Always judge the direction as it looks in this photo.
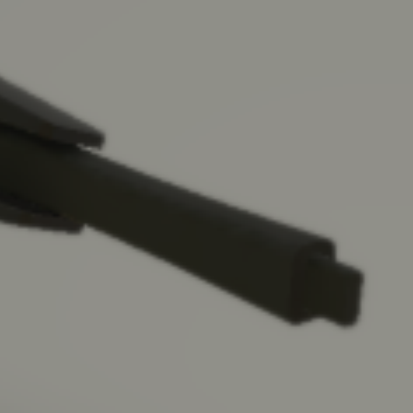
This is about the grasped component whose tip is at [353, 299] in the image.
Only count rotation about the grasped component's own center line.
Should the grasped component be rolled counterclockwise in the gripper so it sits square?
no
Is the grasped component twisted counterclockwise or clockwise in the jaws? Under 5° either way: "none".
counterclockwise
